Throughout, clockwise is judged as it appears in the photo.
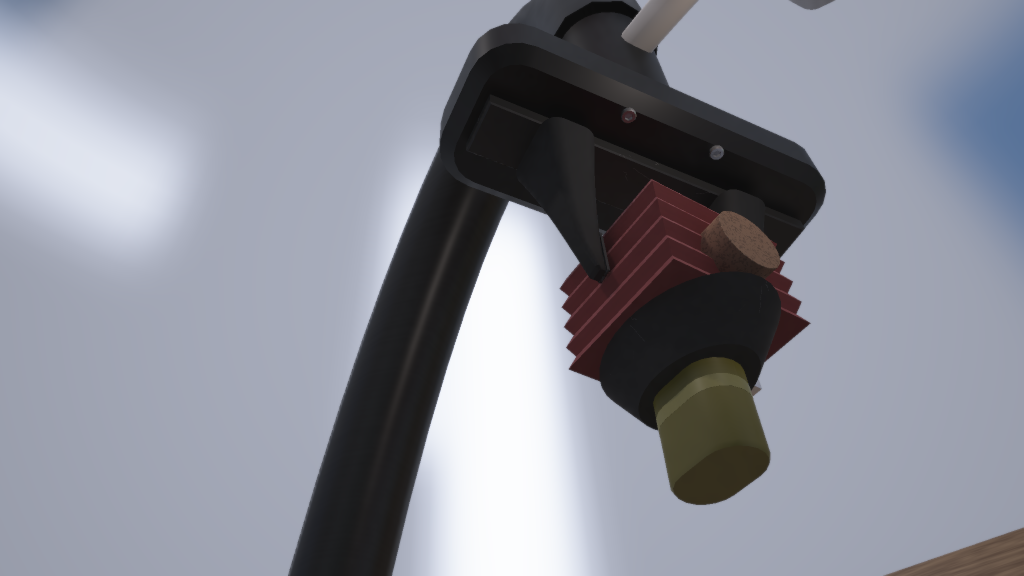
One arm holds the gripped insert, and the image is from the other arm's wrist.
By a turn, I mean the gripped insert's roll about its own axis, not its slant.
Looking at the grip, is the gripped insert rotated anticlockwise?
no
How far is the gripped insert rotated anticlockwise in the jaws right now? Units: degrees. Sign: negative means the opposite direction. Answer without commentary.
-6
